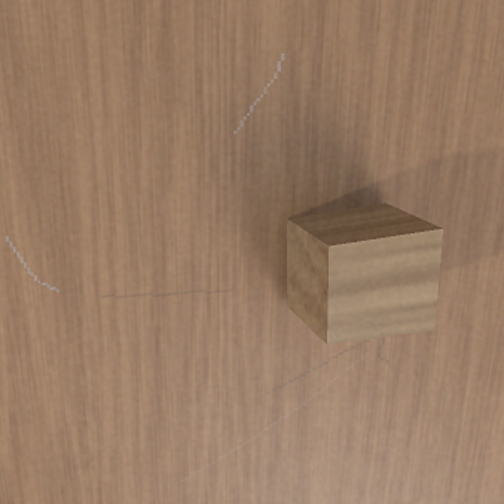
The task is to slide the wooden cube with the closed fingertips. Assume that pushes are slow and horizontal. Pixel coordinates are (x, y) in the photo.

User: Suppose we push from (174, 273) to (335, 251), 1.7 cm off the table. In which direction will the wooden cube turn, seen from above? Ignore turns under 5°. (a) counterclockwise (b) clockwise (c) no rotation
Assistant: b
